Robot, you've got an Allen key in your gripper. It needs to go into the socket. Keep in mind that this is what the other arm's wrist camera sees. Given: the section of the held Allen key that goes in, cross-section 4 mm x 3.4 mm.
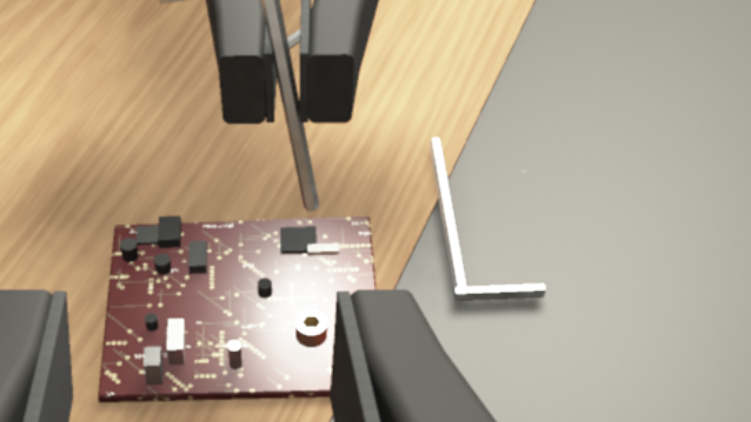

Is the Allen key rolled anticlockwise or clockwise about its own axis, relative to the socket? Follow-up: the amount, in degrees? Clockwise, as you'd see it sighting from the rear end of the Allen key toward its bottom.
Can't tell exactly from this view: somewhere between 21.0° clockwise and 9.0° anticlockwise. I'd look again from closer, or from another side.

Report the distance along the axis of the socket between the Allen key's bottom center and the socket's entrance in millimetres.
41.5 mm

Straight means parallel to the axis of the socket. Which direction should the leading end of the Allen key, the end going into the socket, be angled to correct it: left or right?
left

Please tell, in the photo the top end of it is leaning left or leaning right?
left

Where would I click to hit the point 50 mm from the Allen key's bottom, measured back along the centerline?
(278, 41)

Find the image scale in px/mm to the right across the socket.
3.6

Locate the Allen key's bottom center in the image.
(311, 207)

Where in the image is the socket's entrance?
(311, 322)

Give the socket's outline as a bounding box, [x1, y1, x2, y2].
[303, 316, 319, 327]

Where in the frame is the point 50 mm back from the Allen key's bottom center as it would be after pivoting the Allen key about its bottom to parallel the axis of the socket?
(312, 40)

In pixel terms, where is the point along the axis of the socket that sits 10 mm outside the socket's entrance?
(311, 298)

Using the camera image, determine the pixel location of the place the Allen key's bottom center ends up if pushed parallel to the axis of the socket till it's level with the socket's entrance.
(311, 315)

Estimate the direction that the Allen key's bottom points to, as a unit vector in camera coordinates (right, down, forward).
[0.21, 0.63, 0.74]

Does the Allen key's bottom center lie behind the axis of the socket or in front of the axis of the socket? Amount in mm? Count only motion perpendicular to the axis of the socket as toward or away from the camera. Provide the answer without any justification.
behind, 2.5 mm

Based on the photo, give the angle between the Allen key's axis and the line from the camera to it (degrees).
47.0°
